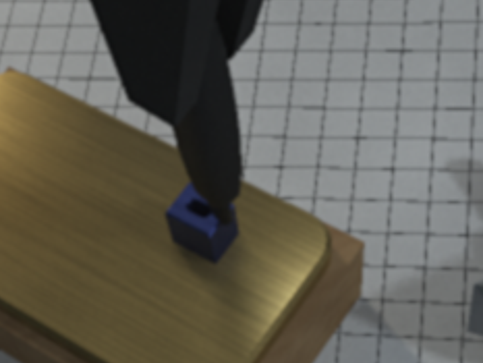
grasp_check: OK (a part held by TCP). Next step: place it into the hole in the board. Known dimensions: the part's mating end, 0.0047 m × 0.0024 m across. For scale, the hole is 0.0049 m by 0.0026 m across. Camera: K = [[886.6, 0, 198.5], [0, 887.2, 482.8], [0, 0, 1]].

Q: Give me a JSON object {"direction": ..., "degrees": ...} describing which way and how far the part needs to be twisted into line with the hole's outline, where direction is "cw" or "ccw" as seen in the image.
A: {"direction": "ccw", "degrees": 16}
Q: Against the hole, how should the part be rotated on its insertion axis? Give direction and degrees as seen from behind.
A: Anticlockwise 16°
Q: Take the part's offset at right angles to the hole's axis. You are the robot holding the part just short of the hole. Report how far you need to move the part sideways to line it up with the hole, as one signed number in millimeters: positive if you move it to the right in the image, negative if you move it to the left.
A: -4 mm
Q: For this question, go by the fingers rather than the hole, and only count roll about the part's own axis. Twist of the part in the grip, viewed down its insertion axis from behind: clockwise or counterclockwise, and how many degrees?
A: Clockwise 16°
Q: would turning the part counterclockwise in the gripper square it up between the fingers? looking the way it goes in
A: yes
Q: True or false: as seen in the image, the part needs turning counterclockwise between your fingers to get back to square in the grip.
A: True
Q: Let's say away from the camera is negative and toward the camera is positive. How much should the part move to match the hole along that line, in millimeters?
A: -4 mm
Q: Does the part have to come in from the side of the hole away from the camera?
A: No
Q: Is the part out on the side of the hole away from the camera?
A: No
